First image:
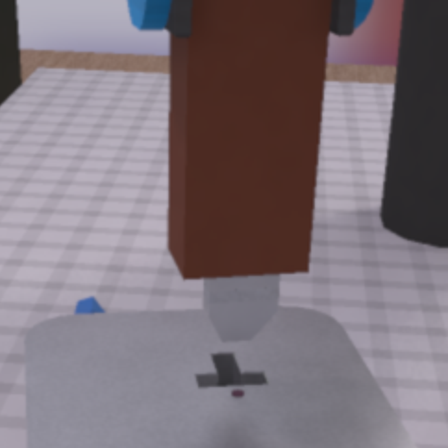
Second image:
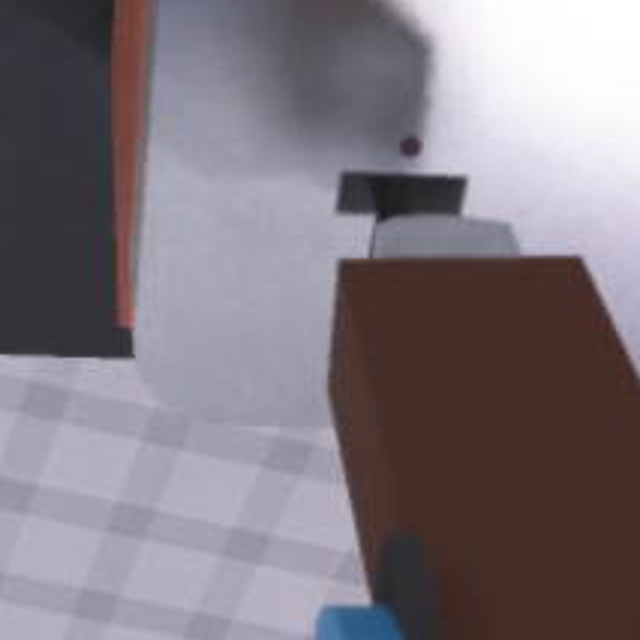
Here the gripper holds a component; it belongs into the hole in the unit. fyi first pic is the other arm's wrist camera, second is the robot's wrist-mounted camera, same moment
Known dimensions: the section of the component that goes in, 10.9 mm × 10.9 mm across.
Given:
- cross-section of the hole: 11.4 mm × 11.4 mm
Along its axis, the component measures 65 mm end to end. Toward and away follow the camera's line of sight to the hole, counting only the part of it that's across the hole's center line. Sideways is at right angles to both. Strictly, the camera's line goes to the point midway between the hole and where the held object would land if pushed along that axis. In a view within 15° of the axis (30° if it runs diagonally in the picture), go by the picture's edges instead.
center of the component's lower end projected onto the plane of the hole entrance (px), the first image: x=231, y=381
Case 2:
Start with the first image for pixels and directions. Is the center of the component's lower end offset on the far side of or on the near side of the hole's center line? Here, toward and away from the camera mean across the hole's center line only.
near side
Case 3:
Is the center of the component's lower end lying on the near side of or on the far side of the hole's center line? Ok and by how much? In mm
near side, 4.3 mm
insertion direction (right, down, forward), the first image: [-0.03, 0.85, 0.53]
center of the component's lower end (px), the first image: x=233, y=334
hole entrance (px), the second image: x=395, y=228
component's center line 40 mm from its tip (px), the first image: x=245, y=74
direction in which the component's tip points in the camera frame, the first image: [-0.03, 0.85, 0.53]
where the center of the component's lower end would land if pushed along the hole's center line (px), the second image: x=406, y=188
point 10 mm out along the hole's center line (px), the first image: x=230, y=314
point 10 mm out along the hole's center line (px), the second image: x=414, y=289
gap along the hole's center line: 8.4 mm
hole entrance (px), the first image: x=228, y=369
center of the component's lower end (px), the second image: x=422, y=238
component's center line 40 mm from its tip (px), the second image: x=531, y=566
